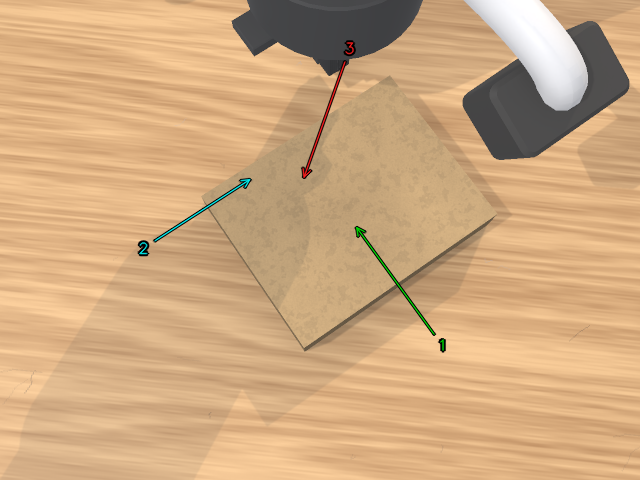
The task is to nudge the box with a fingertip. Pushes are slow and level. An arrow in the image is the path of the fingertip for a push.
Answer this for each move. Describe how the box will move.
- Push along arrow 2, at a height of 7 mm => It slides, and turns clockwise by about 15° (seen from above).
